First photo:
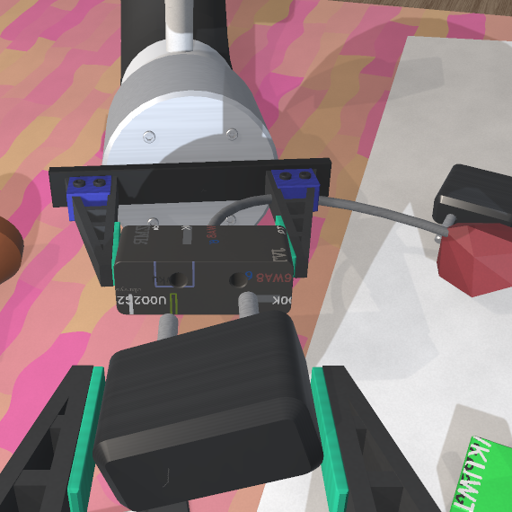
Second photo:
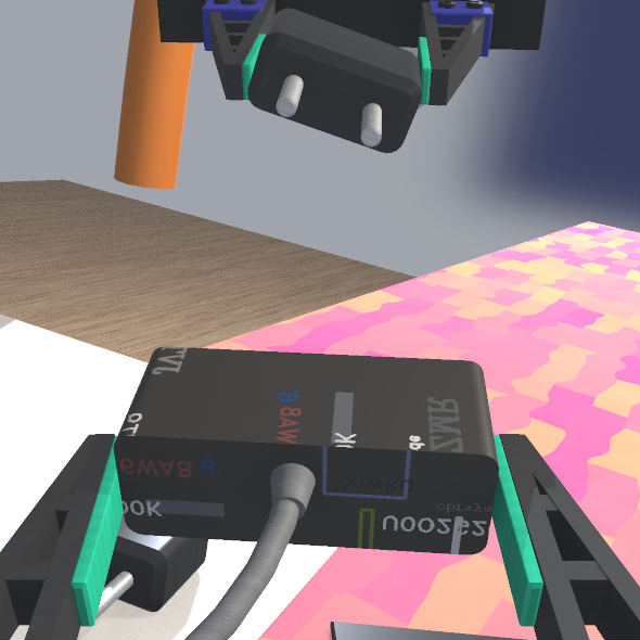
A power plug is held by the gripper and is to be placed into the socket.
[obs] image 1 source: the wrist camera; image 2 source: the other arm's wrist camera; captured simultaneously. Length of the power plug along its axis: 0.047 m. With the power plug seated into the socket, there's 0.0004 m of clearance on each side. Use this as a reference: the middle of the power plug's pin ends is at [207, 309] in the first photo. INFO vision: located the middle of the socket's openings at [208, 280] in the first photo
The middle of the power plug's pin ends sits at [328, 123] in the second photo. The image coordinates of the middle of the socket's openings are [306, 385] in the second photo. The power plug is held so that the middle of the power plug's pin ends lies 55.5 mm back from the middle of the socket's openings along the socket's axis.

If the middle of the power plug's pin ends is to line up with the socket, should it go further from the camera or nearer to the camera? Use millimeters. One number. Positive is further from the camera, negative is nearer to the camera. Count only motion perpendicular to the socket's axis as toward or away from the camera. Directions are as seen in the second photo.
28
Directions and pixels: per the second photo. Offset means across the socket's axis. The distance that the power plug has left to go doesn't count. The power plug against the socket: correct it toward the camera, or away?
away
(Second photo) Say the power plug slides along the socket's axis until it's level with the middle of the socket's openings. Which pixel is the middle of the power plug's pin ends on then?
[307, 241]
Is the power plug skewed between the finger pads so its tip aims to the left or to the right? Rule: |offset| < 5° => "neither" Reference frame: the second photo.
neither
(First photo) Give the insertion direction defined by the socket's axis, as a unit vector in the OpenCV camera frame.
[0.01, -0.52, 0.85]
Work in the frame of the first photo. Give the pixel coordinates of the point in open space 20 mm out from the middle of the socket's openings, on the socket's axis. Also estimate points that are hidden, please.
[208, 317]
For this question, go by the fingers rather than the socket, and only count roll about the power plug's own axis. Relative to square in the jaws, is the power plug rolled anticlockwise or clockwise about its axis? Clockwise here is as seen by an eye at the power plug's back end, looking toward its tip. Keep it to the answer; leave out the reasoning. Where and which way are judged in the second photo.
anticlockwise
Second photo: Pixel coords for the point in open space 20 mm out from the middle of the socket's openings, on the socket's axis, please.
[314, 324]
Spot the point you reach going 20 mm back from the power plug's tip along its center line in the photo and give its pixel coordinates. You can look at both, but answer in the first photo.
[207, 365]
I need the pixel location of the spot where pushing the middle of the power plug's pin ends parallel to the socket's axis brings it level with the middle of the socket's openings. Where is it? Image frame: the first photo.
[207, 201]
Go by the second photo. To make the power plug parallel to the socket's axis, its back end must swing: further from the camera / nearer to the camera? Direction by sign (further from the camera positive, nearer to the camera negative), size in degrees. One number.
0
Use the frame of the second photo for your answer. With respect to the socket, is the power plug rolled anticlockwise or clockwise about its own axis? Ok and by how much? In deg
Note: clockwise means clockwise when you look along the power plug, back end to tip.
anticlockwise, 18°
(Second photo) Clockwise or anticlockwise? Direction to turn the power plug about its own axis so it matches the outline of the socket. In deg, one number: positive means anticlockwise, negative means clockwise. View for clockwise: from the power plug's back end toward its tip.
-18
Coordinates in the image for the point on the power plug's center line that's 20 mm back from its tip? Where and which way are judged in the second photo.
[334, 94]
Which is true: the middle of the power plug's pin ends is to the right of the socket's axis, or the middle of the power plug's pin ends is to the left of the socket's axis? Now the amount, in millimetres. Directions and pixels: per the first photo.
0 mm
